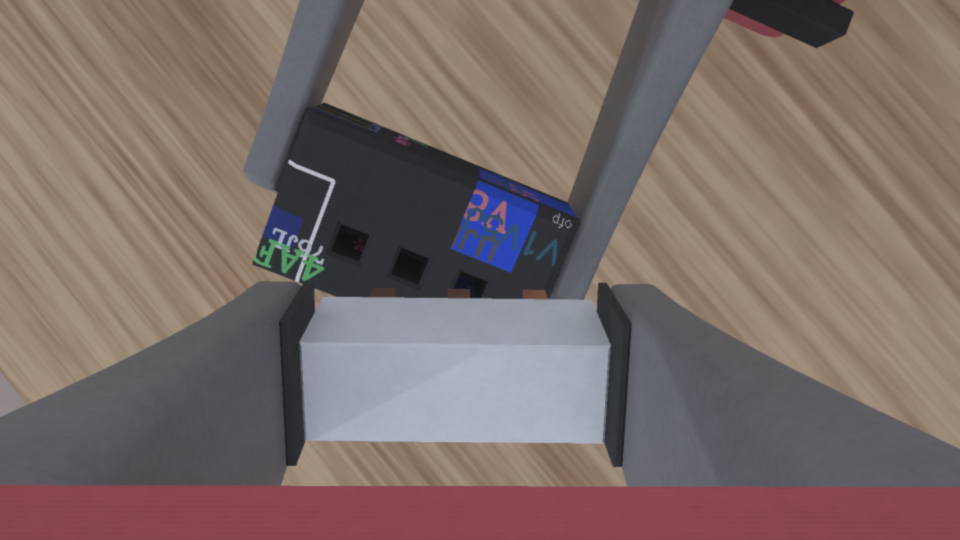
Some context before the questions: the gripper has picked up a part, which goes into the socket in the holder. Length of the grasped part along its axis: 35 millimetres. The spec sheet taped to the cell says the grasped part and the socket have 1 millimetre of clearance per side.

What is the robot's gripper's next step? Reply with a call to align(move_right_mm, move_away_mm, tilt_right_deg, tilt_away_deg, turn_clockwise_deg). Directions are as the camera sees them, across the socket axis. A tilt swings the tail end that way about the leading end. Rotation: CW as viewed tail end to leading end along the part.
align(-9.0, 2.0, 1, -2, 22)

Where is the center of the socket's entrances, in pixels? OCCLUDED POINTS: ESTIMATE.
(409, 267)

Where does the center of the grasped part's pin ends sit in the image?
(458, 299)

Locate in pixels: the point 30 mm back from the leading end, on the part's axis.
(455, 376)

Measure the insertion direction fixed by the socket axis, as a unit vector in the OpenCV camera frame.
[-0.02, -0.26, 0.96]

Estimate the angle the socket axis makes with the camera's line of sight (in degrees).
15.5°

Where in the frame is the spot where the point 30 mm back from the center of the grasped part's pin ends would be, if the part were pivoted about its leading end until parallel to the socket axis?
(458, 370)
